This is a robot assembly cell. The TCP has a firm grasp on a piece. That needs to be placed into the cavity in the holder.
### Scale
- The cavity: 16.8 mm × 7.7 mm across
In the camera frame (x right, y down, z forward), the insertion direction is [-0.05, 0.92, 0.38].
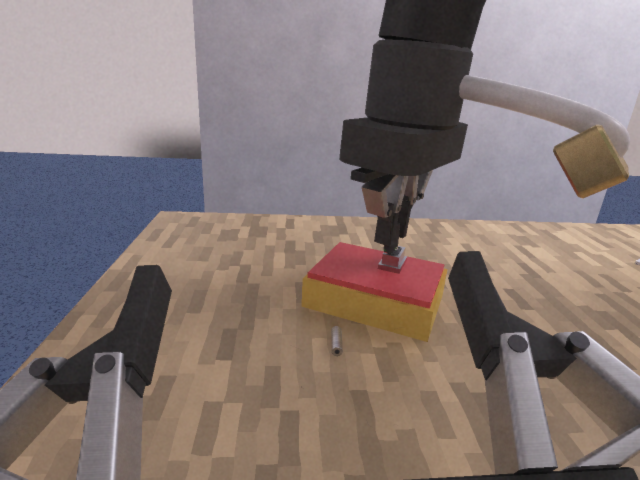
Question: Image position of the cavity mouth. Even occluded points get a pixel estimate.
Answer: (394, 250)
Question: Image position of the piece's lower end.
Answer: (390, 251)
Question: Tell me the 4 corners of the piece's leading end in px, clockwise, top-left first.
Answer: (383, 252), (391, 248), (396, 249), (389, 253)
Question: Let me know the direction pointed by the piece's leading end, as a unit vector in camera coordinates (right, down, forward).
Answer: [-0.04, 0.95, 0.30]
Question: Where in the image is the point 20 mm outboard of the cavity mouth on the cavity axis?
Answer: (397, 226)
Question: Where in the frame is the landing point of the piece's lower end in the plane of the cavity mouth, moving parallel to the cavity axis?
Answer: (390, 251)
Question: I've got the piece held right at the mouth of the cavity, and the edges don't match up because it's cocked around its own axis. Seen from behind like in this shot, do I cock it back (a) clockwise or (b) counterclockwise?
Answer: b
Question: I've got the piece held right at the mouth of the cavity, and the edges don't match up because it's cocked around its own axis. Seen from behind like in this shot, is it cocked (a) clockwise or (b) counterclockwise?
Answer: a
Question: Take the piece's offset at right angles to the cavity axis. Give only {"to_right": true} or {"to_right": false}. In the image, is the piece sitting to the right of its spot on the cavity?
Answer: {"to_right": false}
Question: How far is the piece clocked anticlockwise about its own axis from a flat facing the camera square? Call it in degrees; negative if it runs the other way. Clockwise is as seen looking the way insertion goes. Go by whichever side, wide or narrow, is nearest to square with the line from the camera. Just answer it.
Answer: -24
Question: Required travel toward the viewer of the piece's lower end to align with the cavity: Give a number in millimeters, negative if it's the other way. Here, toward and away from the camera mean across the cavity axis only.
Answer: -3.8
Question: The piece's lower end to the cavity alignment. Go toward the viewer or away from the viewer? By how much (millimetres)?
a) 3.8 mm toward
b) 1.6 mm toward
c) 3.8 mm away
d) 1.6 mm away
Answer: c
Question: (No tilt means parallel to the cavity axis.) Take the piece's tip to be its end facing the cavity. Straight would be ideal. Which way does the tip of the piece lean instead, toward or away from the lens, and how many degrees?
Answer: Toward the lens, 5°
